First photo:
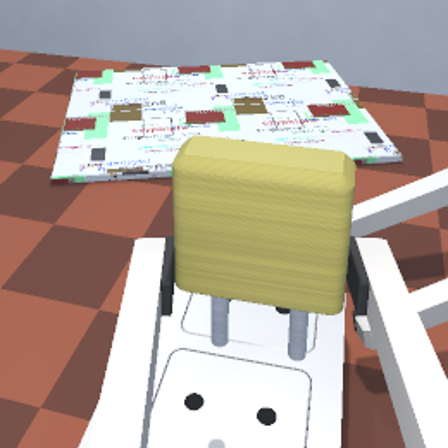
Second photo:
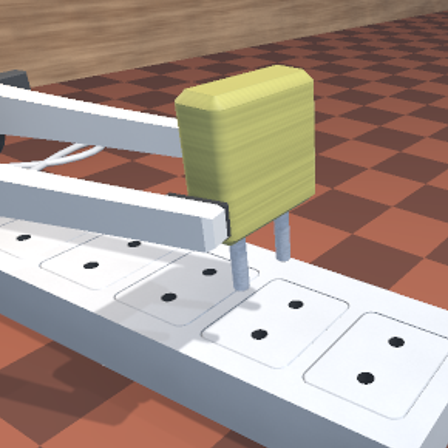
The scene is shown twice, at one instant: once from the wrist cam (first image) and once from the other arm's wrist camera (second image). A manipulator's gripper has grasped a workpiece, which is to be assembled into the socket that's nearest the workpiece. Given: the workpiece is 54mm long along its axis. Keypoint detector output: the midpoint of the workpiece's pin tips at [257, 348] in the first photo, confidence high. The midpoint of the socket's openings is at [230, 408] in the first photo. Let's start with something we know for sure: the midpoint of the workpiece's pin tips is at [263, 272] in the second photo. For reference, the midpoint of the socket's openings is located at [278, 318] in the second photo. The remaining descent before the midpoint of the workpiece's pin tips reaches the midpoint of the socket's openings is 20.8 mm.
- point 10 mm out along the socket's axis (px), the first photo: [230, 379]
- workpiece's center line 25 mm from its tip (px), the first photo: [260, 265]
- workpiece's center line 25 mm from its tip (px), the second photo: [257, 193]
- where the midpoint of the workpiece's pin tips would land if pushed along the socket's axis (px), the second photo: [267, 330]
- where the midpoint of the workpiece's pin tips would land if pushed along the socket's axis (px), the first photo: [255, 411]
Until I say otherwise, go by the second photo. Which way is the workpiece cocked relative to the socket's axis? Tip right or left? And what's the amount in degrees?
0 degrees
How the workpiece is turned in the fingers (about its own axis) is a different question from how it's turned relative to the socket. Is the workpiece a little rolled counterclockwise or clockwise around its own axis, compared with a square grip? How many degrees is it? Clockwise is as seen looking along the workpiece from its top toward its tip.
12 degrees clockwise
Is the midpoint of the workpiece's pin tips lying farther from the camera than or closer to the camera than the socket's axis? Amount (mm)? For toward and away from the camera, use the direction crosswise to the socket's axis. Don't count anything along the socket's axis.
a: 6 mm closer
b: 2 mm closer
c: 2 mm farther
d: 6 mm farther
a
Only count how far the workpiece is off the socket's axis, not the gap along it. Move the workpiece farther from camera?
Yes
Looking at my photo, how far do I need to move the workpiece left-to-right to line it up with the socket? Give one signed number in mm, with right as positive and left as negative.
+4 mm
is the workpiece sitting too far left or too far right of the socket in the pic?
too far left
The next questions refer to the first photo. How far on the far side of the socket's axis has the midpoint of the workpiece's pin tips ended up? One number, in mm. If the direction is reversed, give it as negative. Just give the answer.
0
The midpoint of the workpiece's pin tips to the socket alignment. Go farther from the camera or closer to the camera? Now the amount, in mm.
0 mm
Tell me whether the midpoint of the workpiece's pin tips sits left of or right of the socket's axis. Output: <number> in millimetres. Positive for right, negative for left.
7
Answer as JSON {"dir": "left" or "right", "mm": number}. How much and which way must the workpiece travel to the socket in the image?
{"dir": "left", "mm": 7}
